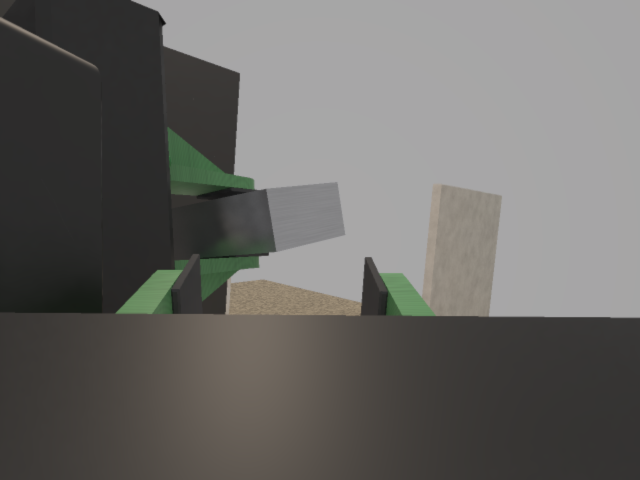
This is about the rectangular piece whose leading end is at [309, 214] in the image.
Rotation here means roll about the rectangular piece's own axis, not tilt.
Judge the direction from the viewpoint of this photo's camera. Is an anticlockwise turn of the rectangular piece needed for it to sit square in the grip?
no
